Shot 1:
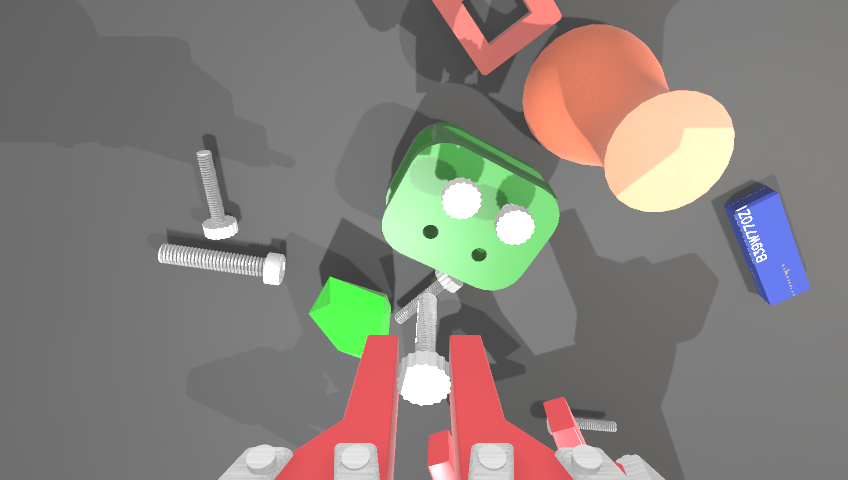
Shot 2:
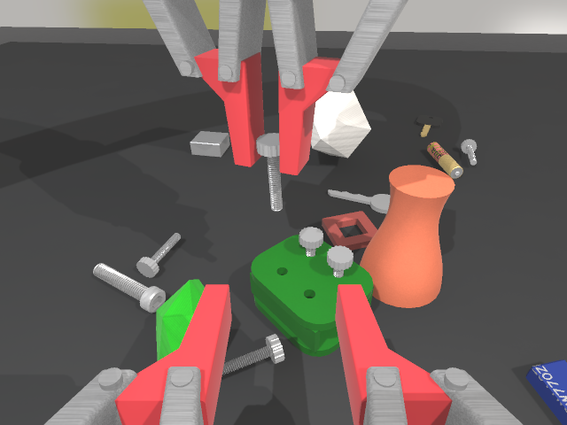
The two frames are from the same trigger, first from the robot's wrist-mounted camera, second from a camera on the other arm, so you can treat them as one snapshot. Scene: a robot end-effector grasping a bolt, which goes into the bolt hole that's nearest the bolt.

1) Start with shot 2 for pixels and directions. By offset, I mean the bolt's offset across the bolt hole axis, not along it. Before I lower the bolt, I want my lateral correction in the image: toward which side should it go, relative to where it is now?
The right.
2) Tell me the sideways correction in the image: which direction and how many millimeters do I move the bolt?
Right, 1 mm
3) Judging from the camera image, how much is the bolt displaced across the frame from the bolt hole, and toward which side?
1 mm toward the left
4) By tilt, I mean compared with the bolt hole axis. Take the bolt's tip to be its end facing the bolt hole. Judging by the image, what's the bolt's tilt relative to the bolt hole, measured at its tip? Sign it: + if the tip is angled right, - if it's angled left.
2°
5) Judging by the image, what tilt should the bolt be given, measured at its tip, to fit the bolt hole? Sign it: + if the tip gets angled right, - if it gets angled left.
-2°
